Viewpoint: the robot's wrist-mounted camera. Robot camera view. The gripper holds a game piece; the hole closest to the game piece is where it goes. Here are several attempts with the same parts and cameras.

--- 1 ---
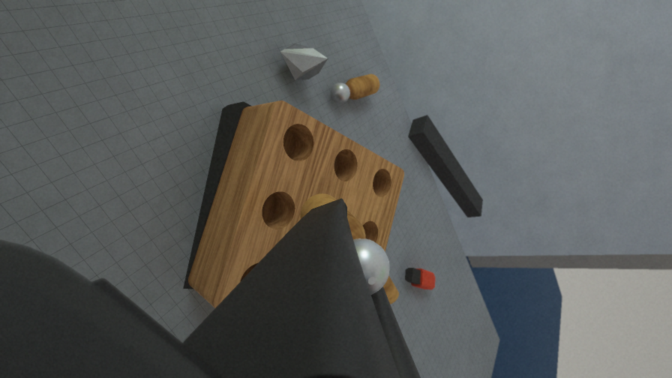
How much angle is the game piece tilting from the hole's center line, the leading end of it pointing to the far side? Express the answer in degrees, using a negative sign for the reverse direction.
23
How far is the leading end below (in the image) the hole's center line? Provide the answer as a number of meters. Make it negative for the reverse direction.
-0.0037
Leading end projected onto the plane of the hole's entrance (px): (285, 205)

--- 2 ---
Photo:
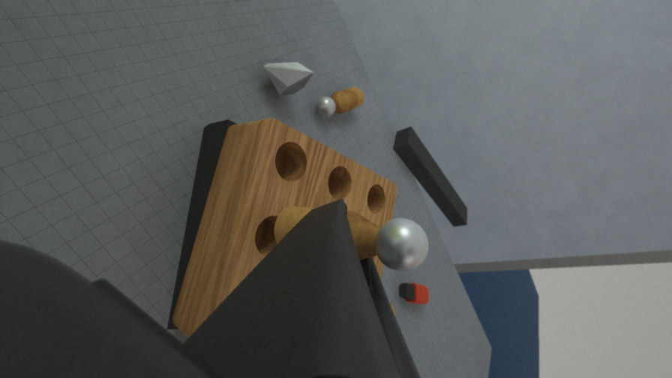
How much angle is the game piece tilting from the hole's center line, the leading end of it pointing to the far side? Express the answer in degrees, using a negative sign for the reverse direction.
-3
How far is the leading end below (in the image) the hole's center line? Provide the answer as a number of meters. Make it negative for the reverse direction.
-0.0055
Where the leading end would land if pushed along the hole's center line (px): (267, 223)

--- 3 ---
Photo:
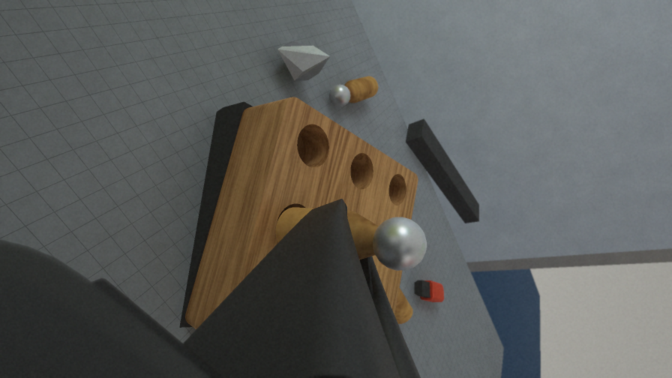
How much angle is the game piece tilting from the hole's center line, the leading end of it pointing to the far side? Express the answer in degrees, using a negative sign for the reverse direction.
0
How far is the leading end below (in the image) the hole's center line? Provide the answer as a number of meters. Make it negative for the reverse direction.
0.0016
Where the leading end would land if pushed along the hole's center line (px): (292, 229)

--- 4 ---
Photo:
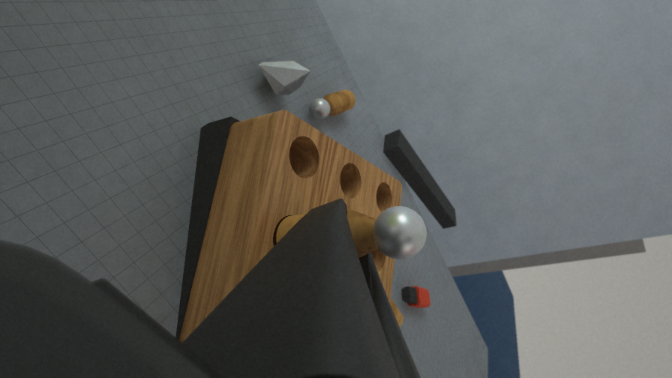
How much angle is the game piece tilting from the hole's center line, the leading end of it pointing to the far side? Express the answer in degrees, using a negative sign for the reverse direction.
5
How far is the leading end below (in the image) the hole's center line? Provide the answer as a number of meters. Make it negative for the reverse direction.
-0.0002
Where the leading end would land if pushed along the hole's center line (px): (290, 237)
